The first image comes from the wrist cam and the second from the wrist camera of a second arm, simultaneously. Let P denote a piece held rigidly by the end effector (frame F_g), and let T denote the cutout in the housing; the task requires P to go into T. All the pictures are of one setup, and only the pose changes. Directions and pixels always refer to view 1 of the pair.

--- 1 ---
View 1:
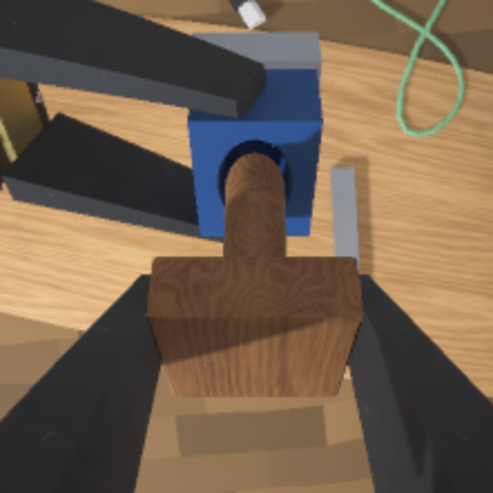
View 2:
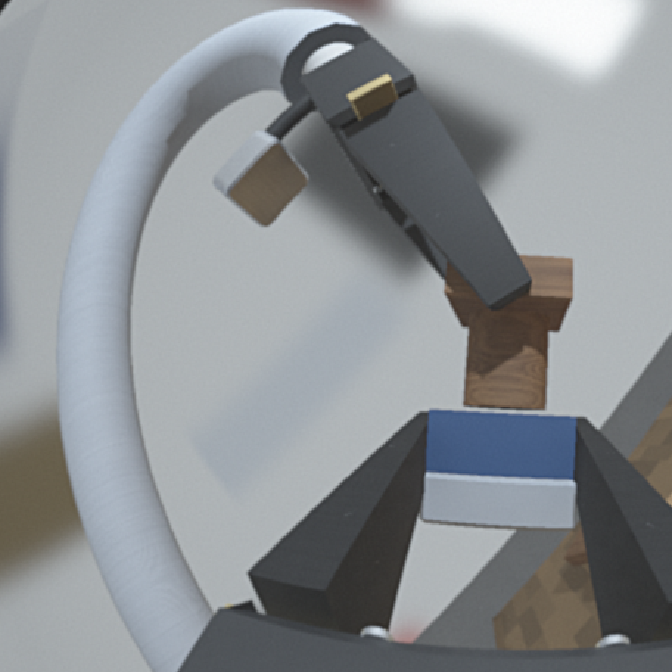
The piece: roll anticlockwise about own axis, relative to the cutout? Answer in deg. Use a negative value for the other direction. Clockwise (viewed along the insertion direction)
0
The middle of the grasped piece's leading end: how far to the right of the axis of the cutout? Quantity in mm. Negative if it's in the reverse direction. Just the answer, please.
0.0
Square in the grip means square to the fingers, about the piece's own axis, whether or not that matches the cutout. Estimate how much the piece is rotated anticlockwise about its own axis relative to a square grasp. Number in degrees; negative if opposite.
0
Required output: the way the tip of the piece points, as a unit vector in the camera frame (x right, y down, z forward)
[0.00, -0.81, 0.59]
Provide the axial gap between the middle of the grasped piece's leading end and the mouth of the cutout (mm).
2.7

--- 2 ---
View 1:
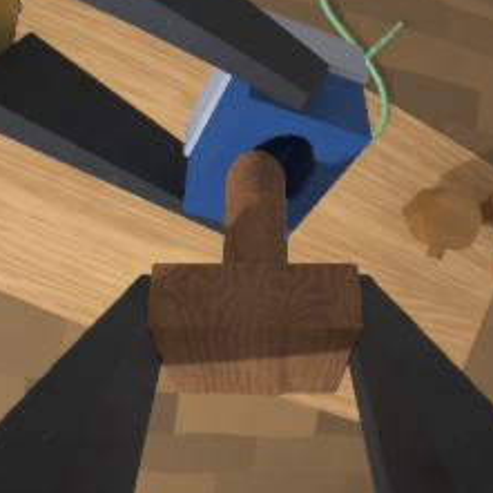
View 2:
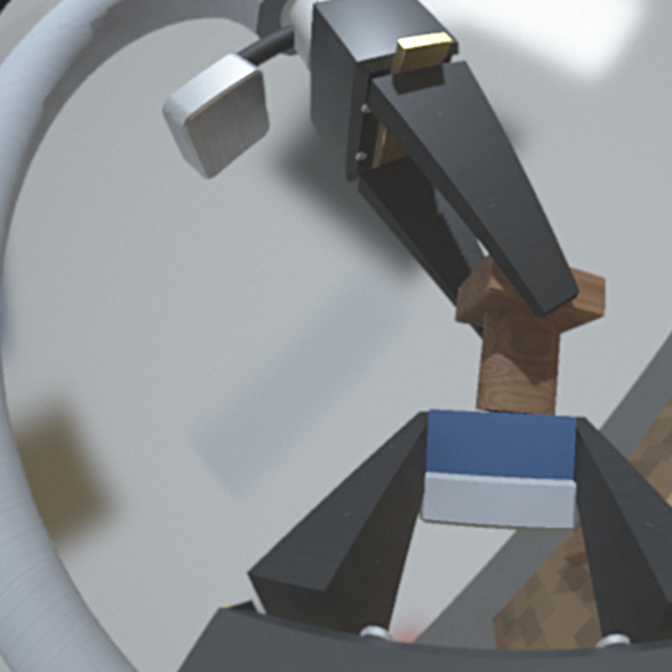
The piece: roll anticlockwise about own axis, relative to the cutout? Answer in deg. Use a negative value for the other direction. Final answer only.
24
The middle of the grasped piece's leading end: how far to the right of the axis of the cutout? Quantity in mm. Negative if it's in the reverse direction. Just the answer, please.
-4.5
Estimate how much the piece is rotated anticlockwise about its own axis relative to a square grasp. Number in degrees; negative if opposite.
0
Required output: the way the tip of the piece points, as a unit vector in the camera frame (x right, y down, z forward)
[0.00, -0.85, 0.53]
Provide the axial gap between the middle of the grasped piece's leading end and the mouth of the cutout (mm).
0.8

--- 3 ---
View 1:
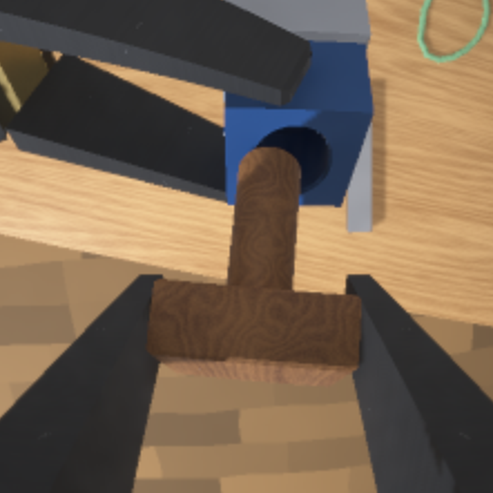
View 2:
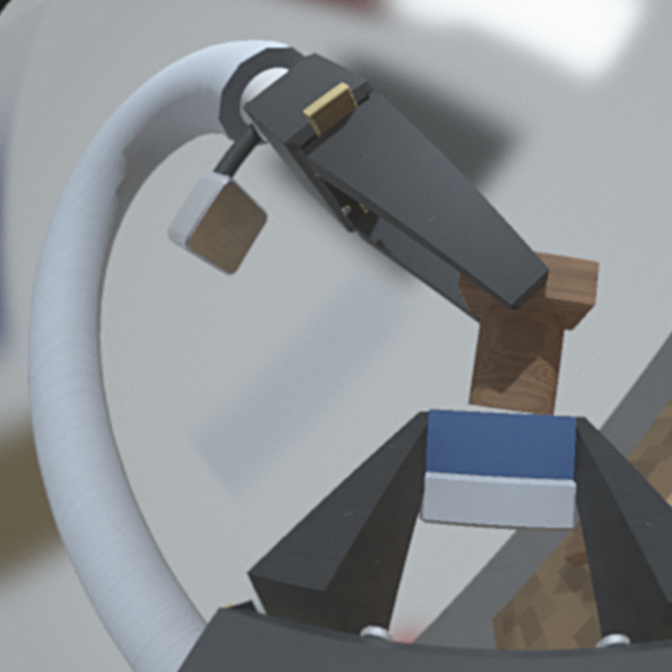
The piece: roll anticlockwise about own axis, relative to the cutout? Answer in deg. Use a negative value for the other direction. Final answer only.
1
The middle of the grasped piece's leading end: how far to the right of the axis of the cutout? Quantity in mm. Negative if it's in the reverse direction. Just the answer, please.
-6.1
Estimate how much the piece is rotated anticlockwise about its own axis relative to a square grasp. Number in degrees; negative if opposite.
0
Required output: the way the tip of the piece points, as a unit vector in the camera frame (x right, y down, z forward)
[0.09, -0.94, 0.32]
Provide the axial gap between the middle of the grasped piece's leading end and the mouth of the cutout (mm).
1.7
